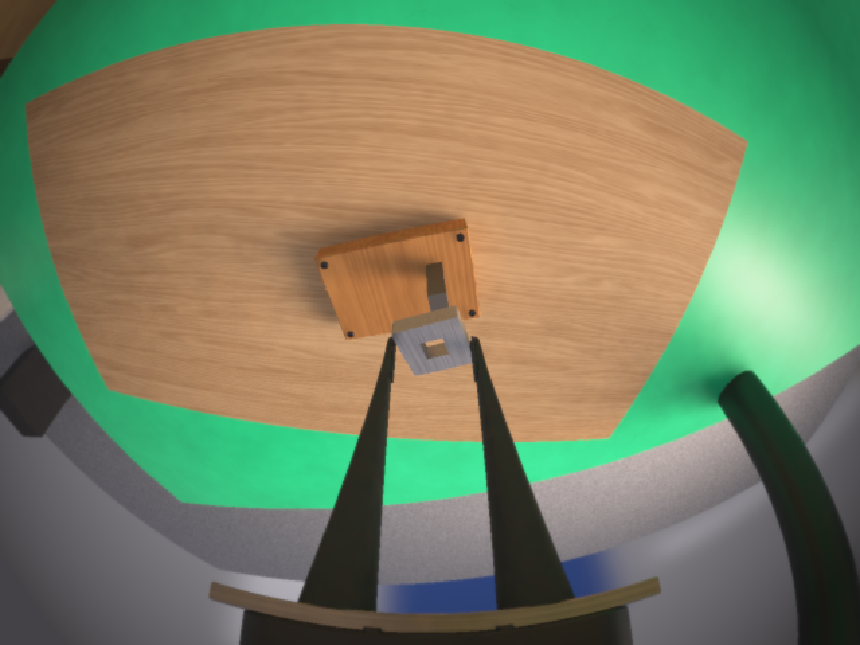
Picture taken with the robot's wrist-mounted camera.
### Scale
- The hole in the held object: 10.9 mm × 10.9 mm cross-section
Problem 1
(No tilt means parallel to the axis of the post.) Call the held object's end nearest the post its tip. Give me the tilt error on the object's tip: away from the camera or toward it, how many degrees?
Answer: Toward the camera, 7°

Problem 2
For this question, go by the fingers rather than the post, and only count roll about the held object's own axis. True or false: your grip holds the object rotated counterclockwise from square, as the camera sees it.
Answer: True

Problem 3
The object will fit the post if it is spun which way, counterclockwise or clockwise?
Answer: clockwise

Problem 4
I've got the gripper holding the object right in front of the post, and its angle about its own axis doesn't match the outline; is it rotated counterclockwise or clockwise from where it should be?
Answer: It's rotated 8° counterclockwise from where it should be.

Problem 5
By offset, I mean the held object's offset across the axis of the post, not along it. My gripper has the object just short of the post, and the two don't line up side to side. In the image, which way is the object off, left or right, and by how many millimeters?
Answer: Left, 3.4 mm
